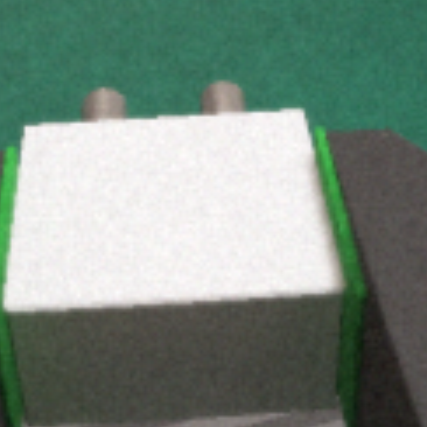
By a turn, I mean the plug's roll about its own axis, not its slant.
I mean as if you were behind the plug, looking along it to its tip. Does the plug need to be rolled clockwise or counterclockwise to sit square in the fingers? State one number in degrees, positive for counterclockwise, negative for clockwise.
0
